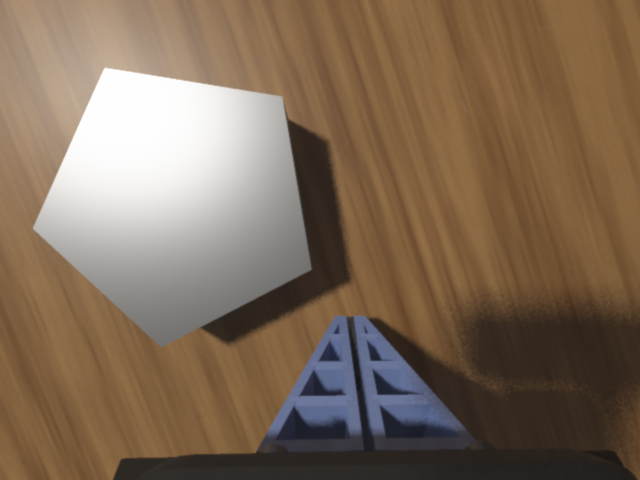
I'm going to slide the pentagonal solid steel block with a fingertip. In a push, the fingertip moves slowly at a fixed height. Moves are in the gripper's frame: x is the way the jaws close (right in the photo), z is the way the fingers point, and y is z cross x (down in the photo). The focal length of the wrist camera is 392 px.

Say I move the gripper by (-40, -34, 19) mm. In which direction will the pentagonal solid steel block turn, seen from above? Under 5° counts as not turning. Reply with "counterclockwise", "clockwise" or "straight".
counterclockwise
